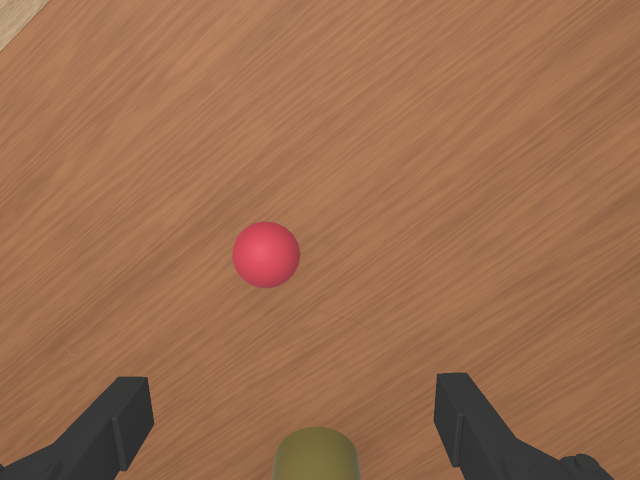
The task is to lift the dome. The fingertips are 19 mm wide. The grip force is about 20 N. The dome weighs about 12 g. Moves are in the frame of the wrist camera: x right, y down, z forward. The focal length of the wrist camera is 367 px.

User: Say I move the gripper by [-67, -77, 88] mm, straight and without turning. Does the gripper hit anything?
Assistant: No

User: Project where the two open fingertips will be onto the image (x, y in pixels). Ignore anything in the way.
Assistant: [105, 200] and [271, 198]

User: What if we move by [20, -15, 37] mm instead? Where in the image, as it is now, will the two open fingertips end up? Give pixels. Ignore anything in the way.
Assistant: [235, 330] and [453, 327]

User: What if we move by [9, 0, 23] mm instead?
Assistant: [201, 375] and [440, 372]

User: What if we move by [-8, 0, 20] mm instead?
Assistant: [155, 378] and [399, 375]

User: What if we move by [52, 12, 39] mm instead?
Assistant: [308, 388] and [524, 386]
